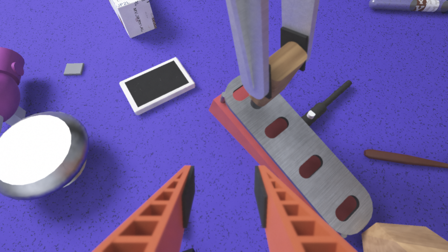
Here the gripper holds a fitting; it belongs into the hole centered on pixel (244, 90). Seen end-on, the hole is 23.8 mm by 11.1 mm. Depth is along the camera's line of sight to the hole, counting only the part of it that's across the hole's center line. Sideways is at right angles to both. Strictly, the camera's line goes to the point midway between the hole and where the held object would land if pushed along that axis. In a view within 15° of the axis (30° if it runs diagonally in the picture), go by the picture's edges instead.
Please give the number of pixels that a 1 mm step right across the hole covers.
1.2
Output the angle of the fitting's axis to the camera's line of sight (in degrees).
27
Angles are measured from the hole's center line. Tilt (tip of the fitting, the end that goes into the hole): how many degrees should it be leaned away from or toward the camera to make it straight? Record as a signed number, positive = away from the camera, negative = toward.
-2°
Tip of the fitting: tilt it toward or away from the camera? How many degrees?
Toward, 2°
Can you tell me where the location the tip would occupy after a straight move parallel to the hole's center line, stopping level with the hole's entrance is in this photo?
x=258, y=104
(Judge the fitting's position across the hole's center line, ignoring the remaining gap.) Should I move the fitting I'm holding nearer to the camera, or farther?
I should move it farther.
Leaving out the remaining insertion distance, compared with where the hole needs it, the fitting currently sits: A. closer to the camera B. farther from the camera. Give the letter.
A
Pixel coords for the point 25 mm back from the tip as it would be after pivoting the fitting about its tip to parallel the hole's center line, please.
x=271, y=83
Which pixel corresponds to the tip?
x=262, y=98
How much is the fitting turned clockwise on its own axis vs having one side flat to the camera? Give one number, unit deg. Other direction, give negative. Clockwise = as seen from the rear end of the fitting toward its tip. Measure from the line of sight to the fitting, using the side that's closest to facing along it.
18
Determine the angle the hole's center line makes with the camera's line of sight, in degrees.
29
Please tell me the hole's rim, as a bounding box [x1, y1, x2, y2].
[232, 81, 256, 100]
